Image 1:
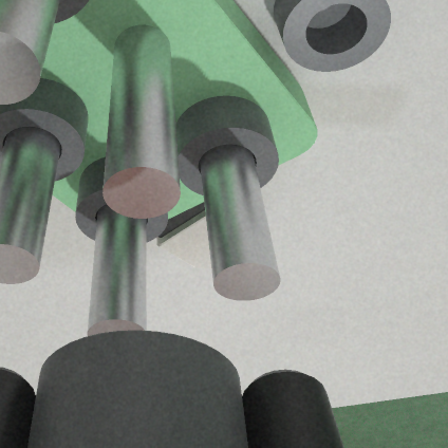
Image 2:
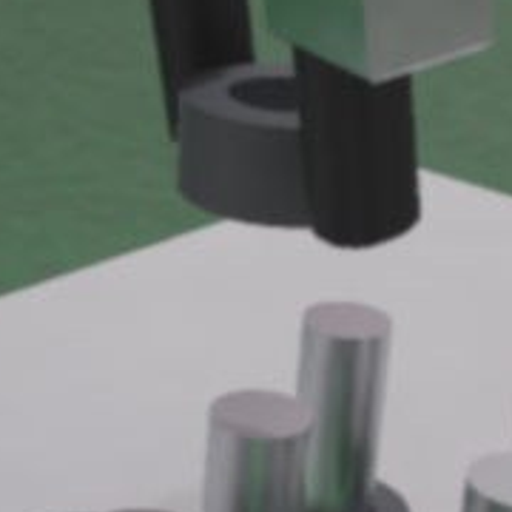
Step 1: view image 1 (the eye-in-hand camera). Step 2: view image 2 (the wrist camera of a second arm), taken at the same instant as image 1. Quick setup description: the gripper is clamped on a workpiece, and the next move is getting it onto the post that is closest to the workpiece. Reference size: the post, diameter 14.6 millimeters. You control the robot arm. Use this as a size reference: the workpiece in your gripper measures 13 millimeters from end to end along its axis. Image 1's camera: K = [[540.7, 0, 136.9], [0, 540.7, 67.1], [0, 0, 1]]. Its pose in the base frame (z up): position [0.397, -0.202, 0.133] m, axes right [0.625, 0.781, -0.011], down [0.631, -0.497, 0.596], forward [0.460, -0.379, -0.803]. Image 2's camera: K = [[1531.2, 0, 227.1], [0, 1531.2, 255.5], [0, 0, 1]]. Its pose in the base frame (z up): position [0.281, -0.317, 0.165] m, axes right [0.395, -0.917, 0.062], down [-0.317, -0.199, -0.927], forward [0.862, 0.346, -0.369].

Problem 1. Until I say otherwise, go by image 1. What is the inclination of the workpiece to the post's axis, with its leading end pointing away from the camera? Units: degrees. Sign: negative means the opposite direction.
+1

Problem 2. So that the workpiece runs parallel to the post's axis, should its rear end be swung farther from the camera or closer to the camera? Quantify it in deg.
Farther, 1°

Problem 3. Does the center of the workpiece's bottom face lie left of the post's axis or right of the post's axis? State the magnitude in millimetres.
0 mm

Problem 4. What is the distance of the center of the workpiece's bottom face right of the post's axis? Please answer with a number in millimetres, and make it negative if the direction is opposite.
0

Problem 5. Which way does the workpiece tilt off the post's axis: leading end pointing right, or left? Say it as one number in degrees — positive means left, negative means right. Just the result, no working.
-1

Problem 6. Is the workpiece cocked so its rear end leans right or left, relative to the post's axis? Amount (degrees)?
Left, 1°
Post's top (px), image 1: [141, 193]
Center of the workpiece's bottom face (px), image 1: [139, 381]
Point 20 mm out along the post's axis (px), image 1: [141, 293]
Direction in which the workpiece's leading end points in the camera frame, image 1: [0.02, -0.58, 0.81]
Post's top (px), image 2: [260, 413]
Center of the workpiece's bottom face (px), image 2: [280, 190]
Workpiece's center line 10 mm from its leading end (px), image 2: [285, 117]
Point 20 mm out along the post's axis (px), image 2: [271, 281]
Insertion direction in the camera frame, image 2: [-0.06, 0.93, 0.37]
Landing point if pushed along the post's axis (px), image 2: [263, 413]
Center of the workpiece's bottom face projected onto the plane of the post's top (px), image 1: [140, 194]
